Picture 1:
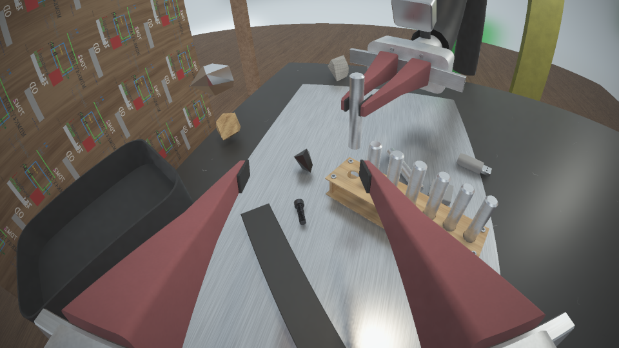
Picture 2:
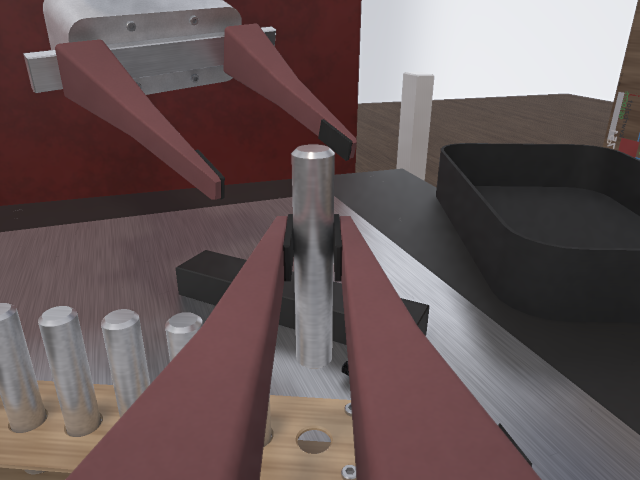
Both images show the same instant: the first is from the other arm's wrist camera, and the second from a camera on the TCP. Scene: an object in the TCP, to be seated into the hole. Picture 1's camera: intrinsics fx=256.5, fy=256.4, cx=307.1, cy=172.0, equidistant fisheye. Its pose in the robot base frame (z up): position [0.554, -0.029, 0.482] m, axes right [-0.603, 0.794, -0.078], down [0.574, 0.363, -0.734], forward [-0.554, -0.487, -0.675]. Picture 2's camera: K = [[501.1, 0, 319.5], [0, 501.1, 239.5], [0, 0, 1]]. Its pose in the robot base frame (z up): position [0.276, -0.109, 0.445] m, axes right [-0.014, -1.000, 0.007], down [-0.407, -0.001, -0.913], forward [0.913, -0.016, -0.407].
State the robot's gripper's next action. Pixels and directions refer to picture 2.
It's lined up and straight, so slide it straight in.
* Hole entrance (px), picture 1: x=353, y=174
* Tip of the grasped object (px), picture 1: x=354, y=146
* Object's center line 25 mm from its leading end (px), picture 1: x=355, y=121
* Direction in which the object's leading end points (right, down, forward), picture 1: [0.07, 0.73, 0.68]
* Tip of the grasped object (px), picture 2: x=314, y=360
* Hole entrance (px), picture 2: x=314, y=439
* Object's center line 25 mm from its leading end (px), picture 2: x=313, y=287
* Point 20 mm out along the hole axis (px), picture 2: x=314, y=391
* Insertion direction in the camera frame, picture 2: [-0.01, 0.91, 0.41]
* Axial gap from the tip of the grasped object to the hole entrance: 32 mm
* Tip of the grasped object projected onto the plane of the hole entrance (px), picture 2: x=314, y=439
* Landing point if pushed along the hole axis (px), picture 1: x=353, y=174
